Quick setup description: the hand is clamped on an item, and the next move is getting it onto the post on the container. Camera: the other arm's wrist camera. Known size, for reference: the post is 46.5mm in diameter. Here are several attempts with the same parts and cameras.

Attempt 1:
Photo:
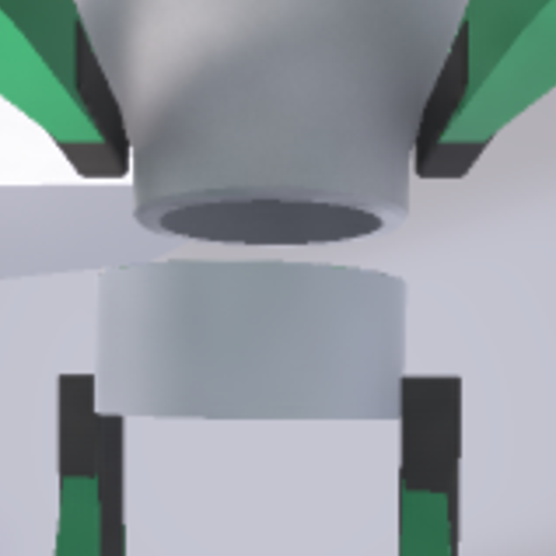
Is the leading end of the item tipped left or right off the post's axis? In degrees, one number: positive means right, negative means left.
1

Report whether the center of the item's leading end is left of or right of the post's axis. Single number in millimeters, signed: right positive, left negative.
-3.2

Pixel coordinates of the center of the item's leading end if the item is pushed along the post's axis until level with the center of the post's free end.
[251, 220]

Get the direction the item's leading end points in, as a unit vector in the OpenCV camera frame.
[0.02, -1.00, -0.06]

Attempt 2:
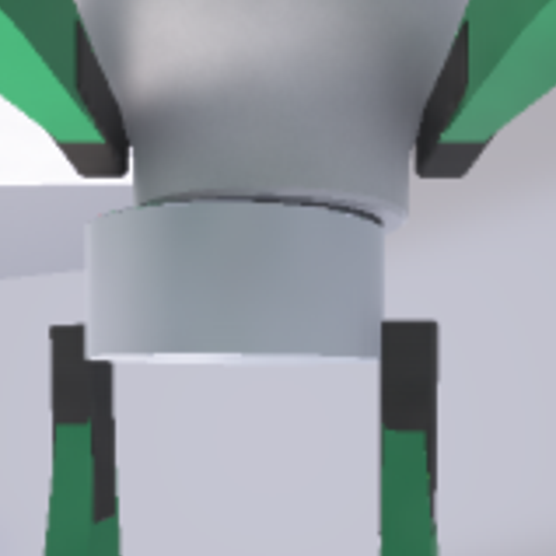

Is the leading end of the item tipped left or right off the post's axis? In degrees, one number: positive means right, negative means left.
0

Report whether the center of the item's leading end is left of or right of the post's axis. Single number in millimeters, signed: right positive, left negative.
-5.9

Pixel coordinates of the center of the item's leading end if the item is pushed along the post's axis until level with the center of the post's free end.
[236, 227]

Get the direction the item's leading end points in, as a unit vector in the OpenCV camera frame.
[0.01, -1.00, -0.06]

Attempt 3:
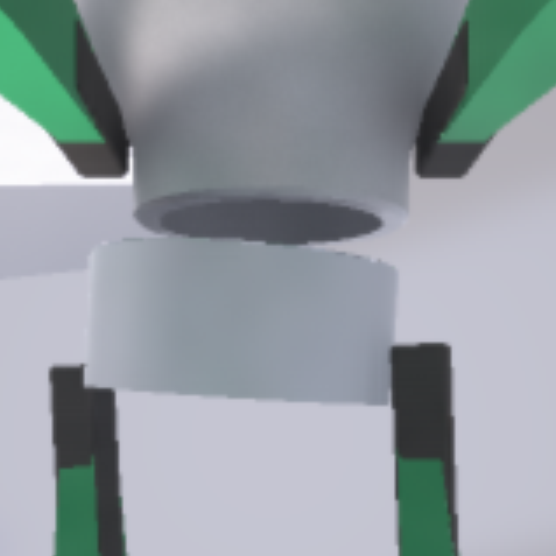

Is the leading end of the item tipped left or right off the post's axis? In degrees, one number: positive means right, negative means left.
3

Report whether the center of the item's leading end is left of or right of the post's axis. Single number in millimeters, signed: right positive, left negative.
-4.2

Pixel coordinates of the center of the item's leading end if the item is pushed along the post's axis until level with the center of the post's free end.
[246, 221]

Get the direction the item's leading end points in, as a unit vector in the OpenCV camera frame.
[0.06, -1.00, -0.07]

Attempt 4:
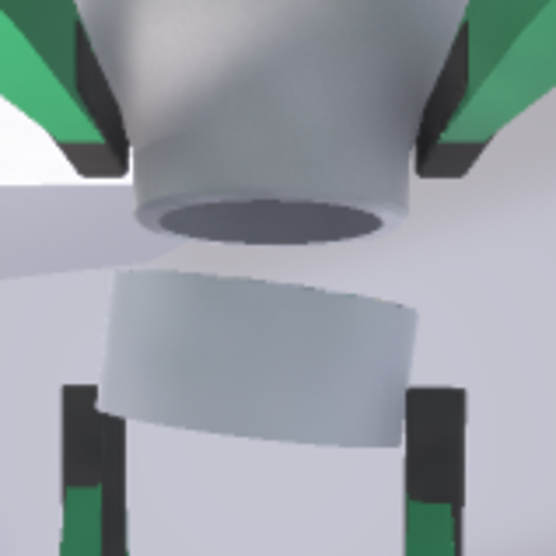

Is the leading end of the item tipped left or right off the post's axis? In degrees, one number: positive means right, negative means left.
7

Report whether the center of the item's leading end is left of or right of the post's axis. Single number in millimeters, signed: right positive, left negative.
-0.8

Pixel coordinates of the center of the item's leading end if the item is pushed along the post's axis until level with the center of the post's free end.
[266, 220]

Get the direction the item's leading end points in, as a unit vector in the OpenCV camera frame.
[0.12, -0.99, -0.09]
